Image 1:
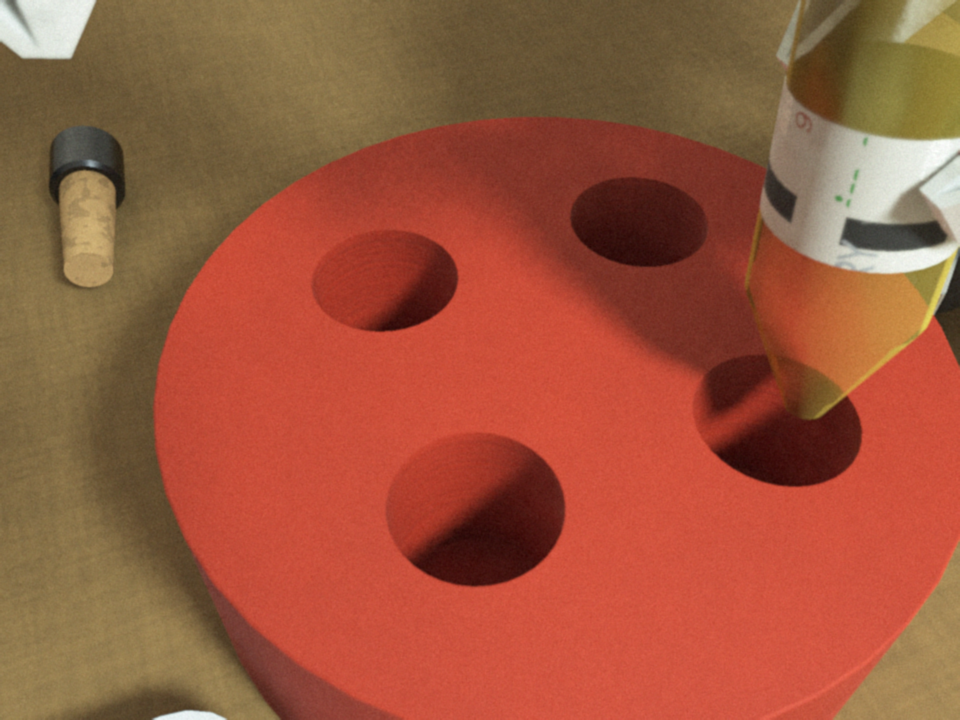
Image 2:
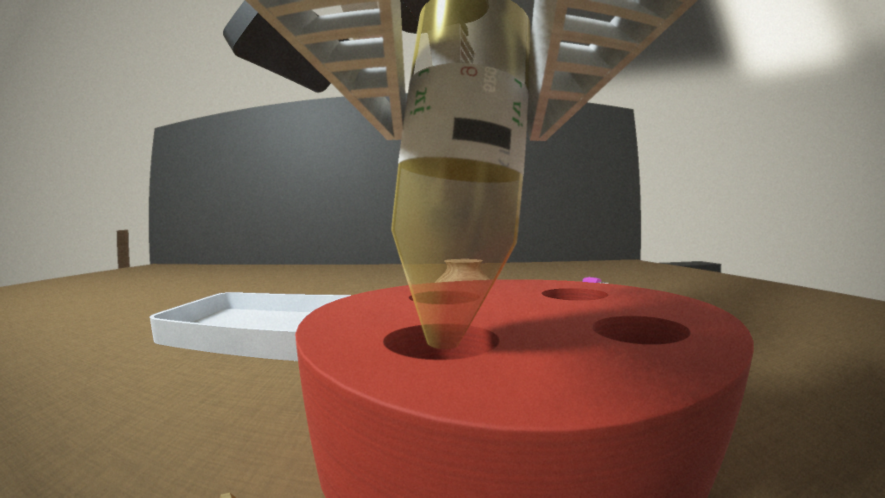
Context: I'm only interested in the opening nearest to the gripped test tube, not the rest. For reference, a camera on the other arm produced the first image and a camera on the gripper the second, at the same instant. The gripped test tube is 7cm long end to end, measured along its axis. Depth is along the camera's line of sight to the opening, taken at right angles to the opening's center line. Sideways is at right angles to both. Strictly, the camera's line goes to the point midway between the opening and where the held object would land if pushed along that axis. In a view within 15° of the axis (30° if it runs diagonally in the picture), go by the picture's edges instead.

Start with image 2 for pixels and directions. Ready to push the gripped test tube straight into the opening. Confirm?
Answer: No. Tilt the gripped test tube's upper end 6.4 degrees to the left, pivoting on its bottom. Move the gripped test tube 5 mm further from the camera. Then push it straight in.
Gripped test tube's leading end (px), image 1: x=804, y=404
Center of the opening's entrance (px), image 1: x=776, y=416
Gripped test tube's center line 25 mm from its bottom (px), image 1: x=841, y=275
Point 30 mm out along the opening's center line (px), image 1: x=834, y=273
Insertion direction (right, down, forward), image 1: [-0.01, 0.66, 0.75]
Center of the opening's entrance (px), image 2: x=441, y=339
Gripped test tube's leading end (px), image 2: x=442, y=344
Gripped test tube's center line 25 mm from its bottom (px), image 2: x=455, y=220
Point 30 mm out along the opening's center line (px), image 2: x=439, y=199
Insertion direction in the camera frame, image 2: [0.01, 1.00, 0.05]
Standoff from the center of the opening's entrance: 0 mm
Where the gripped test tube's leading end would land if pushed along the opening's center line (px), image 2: x=442, y=346
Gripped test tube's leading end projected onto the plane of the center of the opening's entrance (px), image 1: x=803, y=406
